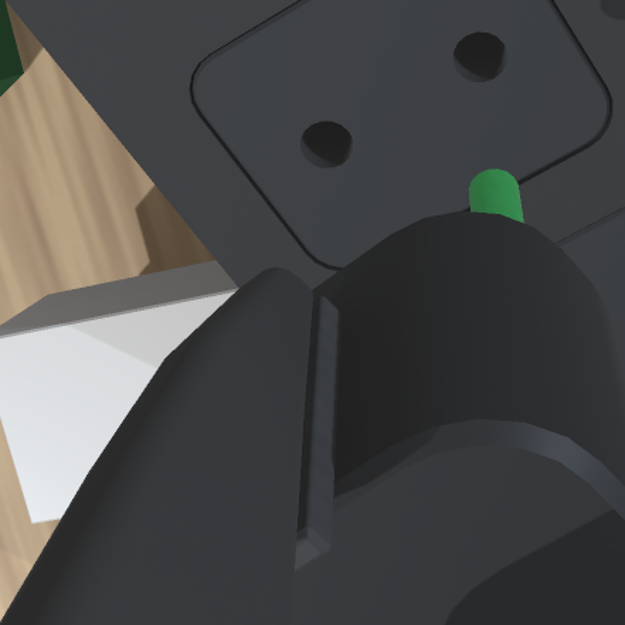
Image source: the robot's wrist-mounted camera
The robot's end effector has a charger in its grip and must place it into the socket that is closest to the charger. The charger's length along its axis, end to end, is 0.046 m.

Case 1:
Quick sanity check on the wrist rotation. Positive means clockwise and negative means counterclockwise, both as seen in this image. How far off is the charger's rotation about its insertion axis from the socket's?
-7°
